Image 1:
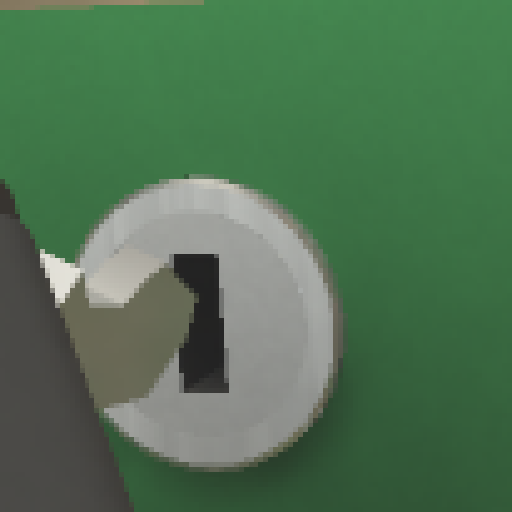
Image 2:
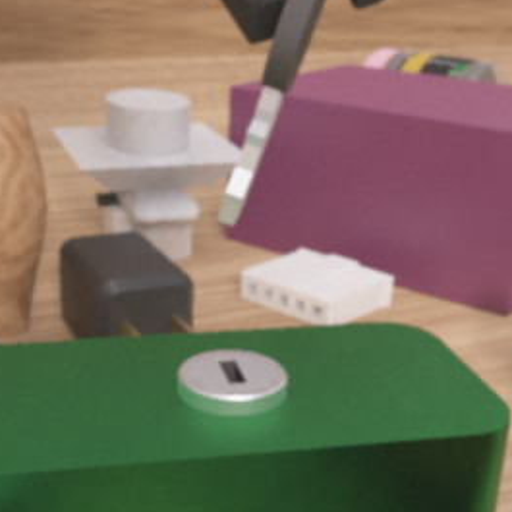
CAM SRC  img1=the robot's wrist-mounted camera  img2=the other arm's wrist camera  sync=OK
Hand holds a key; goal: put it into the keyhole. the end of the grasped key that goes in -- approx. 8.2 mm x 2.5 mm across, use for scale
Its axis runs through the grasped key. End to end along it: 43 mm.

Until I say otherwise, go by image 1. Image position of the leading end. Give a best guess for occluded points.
x=171, y=308

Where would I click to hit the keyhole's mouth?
x=199, y=322

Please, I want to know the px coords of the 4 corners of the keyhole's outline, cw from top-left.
x=171, y=253, x=217, y=253, x=228, y=393, x=181, y=393

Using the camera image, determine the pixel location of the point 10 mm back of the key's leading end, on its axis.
x=83, y=328

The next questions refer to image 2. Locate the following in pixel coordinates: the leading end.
x=226, y=221

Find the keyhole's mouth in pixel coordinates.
x=232, y=372

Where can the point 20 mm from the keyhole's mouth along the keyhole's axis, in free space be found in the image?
x=236, y=260

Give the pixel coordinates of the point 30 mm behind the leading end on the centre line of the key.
x=296, y=31

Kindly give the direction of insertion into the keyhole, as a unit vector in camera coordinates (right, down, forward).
[-0.02, 0.92, 0.39]

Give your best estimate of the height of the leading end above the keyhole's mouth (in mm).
27.3 mm

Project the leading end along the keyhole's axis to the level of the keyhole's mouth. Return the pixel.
x=220, y=380

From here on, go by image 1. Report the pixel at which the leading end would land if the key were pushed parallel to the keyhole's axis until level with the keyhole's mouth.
x=234, y=279

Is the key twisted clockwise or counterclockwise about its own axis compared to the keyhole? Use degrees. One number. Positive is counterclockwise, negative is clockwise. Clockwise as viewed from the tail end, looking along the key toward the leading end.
-22

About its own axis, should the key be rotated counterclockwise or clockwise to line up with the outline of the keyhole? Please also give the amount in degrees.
Counterclockwise, 22°

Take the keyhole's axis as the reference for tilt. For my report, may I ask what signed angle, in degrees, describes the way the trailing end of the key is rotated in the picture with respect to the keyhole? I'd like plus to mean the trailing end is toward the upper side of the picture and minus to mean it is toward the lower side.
-3°

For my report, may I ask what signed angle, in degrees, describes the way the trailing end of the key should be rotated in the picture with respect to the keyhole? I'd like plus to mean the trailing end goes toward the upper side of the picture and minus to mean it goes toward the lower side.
+3°

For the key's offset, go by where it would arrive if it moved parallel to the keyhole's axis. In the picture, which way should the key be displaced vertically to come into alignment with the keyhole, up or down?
Down

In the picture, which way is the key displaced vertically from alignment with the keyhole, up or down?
Up

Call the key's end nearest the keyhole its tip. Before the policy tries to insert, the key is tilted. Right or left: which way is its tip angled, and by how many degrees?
Right, 19 degrees

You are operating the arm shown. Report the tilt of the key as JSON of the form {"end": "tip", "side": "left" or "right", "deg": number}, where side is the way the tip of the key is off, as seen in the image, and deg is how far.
{"end": "tip", "side": "right", "deg": 19}
